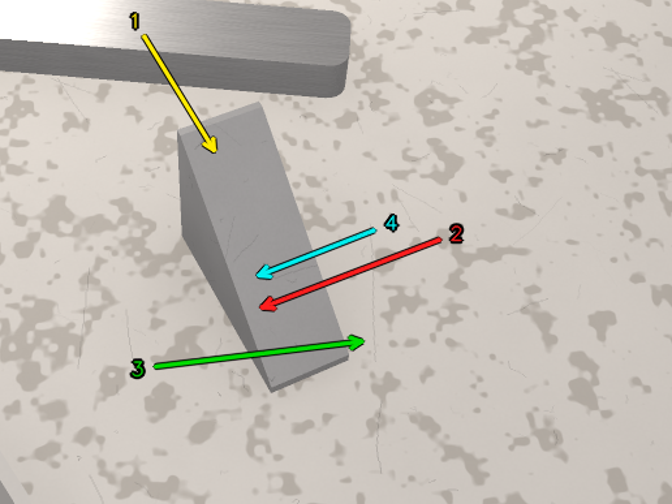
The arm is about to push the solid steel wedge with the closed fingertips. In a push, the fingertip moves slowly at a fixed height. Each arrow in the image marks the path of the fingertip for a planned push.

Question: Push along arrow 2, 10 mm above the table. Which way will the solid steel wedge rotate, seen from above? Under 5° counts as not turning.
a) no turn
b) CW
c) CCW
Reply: b

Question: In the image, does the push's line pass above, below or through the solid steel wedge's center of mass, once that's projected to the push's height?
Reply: Below it

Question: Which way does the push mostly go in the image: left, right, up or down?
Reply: left

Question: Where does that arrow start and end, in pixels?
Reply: From [439, 239] to [262, 307]
